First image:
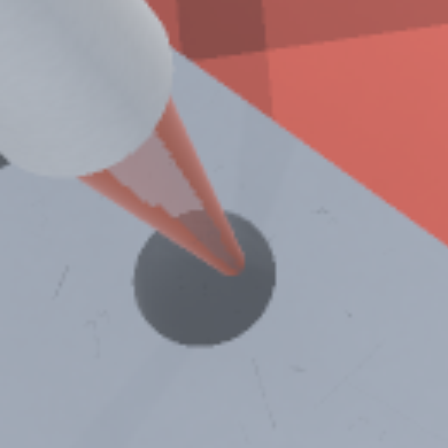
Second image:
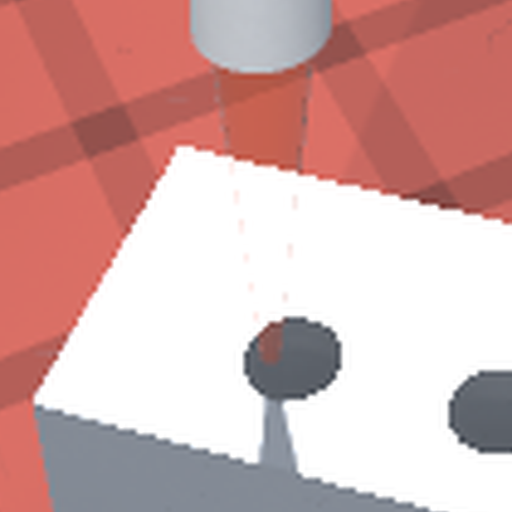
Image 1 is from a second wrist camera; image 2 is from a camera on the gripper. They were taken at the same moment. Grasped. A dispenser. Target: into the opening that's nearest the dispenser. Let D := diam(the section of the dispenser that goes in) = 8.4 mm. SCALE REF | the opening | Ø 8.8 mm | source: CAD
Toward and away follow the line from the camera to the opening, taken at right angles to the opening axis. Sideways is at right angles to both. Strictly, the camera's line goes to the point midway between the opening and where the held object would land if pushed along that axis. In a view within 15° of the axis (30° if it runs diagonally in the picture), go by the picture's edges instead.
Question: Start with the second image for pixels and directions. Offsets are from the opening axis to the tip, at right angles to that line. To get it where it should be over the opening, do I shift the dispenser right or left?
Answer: right
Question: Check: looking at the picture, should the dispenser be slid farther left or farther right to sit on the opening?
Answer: Farther right
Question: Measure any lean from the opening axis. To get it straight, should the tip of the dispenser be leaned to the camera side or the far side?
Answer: Lean it 3.9° to the far side.
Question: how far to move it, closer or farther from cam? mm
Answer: farther, 1 mm
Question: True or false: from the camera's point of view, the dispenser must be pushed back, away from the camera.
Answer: True
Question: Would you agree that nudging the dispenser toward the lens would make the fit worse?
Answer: Yes
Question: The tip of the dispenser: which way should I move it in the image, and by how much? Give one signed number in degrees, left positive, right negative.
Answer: -3.1°
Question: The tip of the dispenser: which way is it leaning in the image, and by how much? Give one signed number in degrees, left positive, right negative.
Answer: 3.1°
